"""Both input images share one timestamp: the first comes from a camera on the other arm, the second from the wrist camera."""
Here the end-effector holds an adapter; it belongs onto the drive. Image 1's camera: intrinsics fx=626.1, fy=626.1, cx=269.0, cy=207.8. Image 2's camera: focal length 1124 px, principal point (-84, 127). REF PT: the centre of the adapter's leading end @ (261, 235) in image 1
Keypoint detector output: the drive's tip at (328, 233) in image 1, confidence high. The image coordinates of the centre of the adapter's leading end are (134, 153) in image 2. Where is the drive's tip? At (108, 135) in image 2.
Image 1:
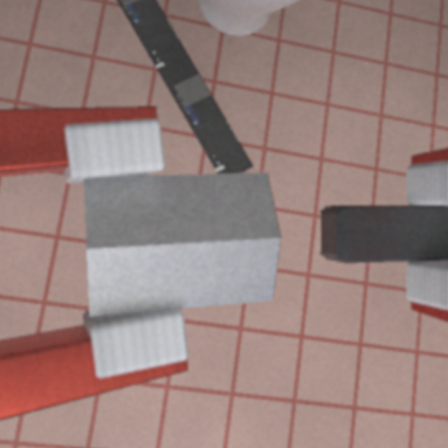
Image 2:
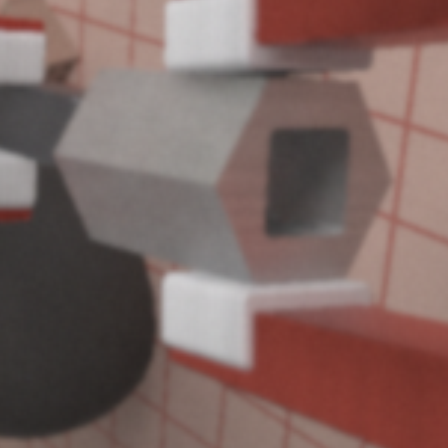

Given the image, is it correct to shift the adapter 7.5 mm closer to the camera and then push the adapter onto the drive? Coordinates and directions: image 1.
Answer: No. That move goes the wrong way. Tilt the adapter's tail end 2 deg up in the image, pivoting on its leading end. Move the adapter 7.5 mm farther from the camera. Then guide it straight on.
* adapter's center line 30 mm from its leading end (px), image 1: (109, 243)
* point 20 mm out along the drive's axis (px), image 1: (242, 234)
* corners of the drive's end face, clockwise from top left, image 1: (319, 210), (337, 210), (337, 258), (319, 255)
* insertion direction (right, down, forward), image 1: [0.95, 0.00, 0.31]
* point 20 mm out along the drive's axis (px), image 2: (183, 153)
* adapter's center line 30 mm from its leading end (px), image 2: (282, 178)
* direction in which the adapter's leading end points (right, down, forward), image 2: [-0.43, -0.08, 0.90]
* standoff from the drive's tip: 18.1 mm
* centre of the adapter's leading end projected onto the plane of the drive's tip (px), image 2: (69, 136)
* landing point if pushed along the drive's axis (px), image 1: (342, 234)
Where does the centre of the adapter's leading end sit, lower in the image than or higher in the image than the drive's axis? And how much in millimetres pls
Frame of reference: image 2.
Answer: lower, 1.6 mm
